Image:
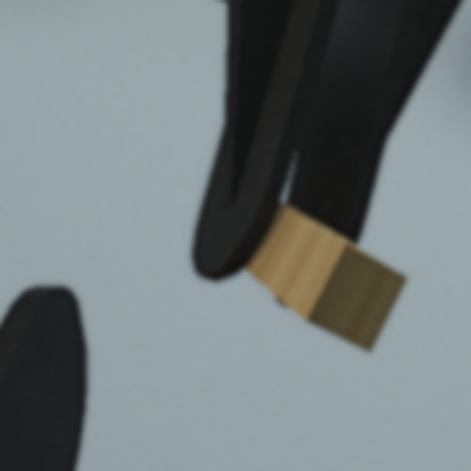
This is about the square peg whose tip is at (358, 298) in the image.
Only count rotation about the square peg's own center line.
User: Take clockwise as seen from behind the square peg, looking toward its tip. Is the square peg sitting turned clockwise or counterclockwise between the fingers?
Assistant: Counterclockwise
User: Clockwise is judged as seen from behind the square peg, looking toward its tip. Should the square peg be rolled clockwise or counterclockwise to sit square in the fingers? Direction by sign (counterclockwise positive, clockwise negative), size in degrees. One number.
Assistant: -7
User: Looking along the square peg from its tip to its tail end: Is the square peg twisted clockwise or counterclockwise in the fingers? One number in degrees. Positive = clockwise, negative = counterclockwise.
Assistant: 7
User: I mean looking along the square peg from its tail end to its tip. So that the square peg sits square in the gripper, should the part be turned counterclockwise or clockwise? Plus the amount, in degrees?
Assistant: Clockwise, 7 deg
